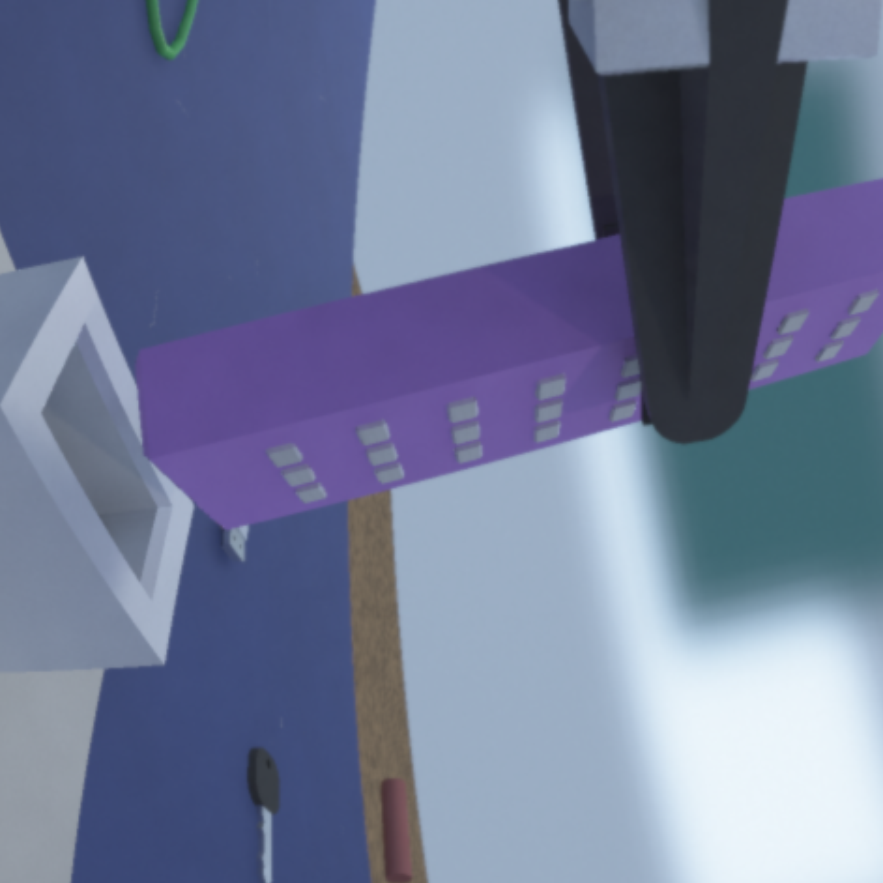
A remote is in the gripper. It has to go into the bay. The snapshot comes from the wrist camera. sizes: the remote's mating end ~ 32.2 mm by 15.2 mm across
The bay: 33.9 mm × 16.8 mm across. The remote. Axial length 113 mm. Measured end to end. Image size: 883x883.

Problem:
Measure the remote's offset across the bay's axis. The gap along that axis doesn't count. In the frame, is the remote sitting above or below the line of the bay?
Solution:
Above

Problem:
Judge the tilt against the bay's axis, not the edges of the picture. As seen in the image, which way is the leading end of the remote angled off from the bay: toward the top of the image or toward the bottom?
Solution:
bottom

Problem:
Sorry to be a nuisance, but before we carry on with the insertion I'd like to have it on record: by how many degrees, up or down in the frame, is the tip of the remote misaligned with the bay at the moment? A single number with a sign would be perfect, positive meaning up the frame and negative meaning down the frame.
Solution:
-5°

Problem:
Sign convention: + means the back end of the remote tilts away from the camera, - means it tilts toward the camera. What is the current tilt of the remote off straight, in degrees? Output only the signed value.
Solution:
+7

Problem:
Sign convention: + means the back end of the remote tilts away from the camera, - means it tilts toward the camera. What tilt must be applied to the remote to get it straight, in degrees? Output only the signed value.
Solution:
-7

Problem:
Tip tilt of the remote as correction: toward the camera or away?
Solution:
As correction, the tip should be tilted 7° away from the camera.

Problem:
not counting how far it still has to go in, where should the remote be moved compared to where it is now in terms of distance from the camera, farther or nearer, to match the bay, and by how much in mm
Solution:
farther, 2.0 mm
